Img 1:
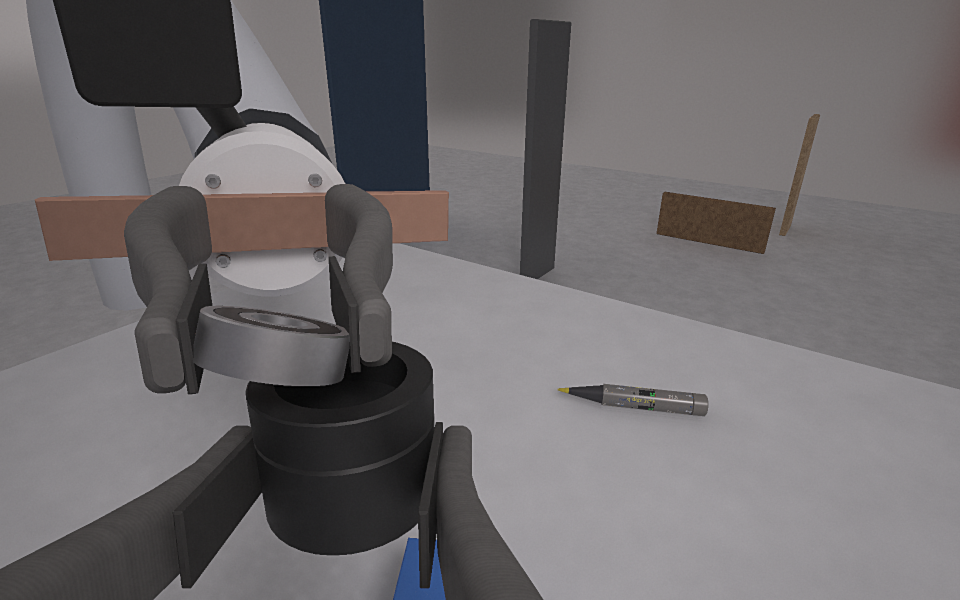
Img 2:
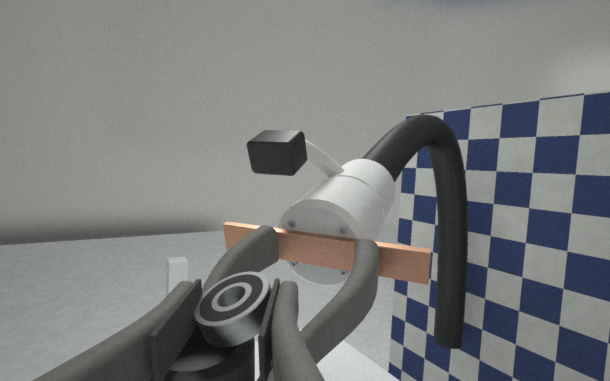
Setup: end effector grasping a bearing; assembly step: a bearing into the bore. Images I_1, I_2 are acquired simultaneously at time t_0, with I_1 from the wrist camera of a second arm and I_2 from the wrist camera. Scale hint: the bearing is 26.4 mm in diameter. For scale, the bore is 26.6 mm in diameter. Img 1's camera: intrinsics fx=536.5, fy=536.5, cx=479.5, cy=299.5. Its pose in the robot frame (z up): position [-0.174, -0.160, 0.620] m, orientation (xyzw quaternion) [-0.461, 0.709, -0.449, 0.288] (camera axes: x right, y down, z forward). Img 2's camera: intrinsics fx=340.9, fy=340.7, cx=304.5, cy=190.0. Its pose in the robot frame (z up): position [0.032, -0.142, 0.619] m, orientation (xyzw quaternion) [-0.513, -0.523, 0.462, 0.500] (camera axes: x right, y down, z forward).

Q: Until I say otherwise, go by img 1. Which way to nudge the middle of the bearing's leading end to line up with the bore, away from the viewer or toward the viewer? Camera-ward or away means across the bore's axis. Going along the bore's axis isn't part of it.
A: Away
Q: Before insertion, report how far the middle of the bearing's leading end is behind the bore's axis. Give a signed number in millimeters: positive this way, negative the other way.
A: -6.3
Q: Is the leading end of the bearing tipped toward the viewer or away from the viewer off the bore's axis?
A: Toward
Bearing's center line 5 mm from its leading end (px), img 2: (235, 304)
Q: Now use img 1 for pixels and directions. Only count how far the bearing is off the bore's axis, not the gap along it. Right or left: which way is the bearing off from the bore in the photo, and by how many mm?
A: Left, 13.0 mm
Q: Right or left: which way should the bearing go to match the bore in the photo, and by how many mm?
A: Right, 13.0 mm
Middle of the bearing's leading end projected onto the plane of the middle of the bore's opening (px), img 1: (275, 400)
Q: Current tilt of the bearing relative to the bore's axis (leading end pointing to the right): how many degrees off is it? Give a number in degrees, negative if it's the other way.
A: -17.4
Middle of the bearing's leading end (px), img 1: (270, 366)
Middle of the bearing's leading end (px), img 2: (240, 315)
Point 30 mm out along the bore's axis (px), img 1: (328, 231)
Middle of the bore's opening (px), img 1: (342, 374)
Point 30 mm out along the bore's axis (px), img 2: (194, 257)
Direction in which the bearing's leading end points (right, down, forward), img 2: [0.29, 0.89, 0.36]
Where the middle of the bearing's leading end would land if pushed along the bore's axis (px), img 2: (240, 334)
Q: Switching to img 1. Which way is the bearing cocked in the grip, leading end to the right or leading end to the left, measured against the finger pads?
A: Left
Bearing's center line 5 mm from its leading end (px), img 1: (276, 339)
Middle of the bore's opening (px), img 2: (197, 343)
